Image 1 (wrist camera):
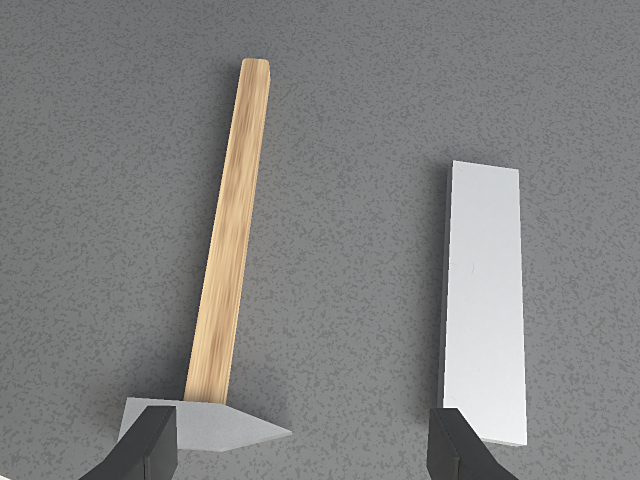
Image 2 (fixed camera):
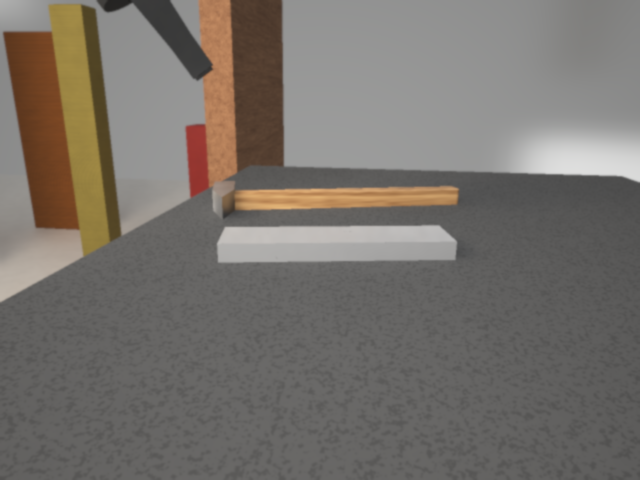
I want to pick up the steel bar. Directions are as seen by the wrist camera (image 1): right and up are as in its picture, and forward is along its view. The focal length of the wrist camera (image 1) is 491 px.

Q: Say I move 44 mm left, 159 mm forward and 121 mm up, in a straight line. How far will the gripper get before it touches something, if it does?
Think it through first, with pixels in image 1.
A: Path of the gripper's tip: (303, 436) to (240, 134)
Height above the table: 128 mm to 36 mm
Nothing is in the way.
Answer: All the way
